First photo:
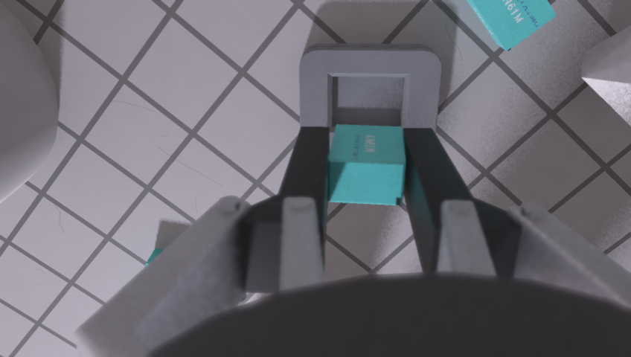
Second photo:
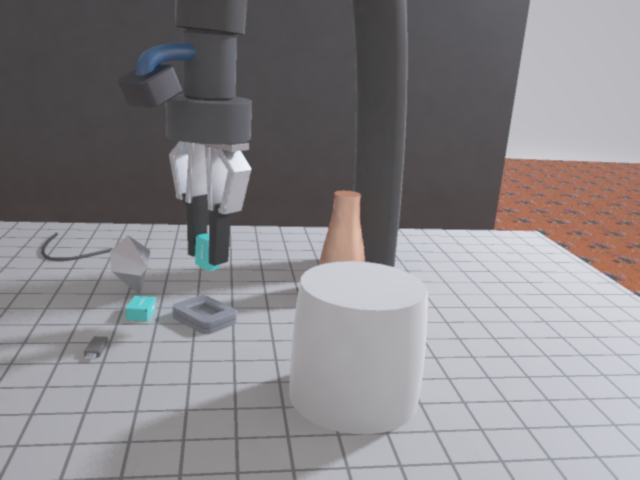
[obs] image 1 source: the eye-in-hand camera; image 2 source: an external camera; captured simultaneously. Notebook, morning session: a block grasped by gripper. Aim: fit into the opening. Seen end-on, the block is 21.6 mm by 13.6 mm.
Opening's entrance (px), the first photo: [367, 103]
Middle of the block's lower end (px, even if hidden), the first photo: [368, 144]
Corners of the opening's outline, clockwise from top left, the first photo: [332, 77], [405, 78], [401, 128], [331, 127]
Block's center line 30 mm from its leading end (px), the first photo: [365, 181]
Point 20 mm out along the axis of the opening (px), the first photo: [370, 118]
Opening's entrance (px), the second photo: [205, 308]
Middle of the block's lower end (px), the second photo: [207, 266]
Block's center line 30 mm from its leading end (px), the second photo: [208, 238]
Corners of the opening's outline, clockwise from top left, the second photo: [187, 306], [204, 300], [222, 309], [206, 315]
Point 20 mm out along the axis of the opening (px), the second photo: [205, 289]
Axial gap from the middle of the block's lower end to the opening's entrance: 45.5 mm
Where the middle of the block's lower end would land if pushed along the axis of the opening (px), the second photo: [206, 308]
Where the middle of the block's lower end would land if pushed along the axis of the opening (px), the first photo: [363, 104]
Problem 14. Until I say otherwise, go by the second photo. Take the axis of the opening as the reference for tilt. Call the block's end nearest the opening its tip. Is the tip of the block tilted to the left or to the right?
The tip is tilted to the left.
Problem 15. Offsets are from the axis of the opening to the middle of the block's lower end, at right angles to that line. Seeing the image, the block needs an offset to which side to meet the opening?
The left
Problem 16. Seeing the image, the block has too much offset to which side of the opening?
The right
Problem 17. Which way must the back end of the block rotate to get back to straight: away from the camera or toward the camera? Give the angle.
Away from the camera, 3°
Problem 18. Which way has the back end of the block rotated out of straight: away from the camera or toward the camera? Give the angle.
Toward the camera, 3°
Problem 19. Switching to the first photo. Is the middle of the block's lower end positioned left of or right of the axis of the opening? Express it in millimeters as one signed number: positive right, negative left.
-1.9
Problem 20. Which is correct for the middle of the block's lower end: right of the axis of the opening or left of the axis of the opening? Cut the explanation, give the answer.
Left
